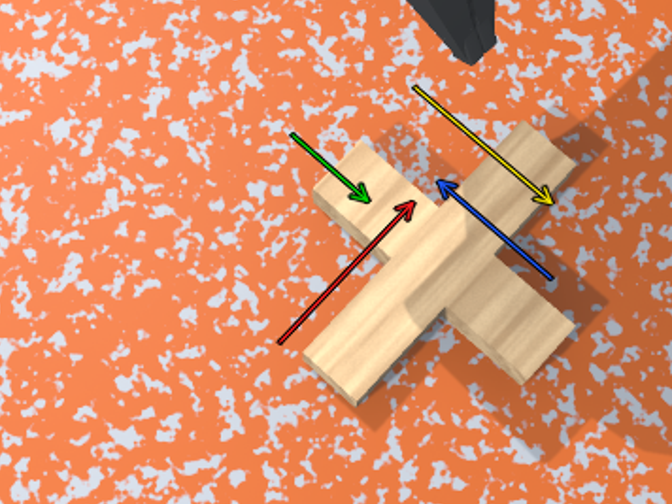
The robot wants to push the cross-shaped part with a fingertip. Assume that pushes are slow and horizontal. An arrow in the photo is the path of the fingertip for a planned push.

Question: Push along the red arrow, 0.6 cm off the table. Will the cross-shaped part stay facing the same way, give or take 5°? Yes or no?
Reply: No
